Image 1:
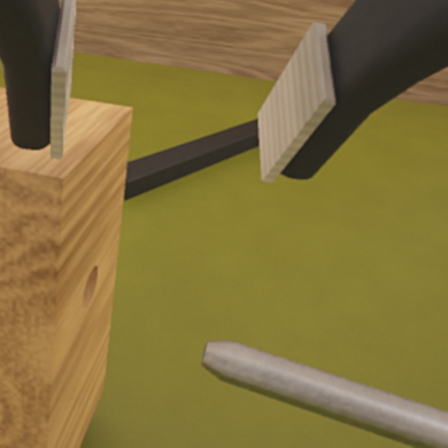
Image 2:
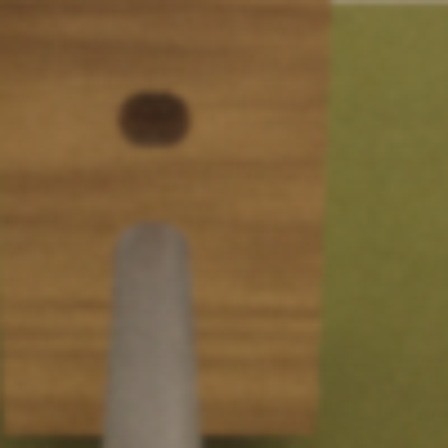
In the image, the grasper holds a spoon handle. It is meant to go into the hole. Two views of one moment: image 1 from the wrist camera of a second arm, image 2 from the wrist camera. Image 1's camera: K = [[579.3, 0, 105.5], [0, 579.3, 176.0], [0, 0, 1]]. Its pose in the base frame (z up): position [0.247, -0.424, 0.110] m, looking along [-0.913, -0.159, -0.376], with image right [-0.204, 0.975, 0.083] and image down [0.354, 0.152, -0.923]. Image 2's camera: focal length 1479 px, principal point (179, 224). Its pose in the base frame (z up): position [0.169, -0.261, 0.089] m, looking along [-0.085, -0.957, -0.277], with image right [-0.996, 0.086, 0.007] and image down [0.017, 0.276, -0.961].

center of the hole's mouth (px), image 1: (90, 287)
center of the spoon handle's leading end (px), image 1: (204, 353)
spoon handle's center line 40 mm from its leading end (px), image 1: (432, 429)
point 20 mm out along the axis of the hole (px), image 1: (196, 311)
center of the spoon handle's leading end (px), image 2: (152, 236)
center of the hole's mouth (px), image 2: (154, 120)
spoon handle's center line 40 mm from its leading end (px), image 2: (151, 413)
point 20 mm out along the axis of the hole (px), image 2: (154, 158)
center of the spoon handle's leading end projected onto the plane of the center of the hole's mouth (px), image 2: (152, 185)
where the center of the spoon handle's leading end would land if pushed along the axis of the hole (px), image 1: (87, 324)

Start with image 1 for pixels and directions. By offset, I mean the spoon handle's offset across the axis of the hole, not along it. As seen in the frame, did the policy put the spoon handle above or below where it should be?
Below

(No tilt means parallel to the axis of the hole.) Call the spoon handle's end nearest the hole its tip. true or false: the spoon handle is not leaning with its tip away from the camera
true

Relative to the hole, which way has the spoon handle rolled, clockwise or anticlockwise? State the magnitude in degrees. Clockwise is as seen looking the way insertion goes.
0 degrees

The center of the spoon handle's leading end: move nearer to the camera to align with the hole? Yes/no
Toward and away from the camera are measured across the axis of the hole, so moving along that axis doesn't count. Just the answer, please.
yes

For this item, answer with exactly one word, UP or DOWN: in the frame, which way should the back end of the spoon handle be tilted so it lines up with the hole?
UP
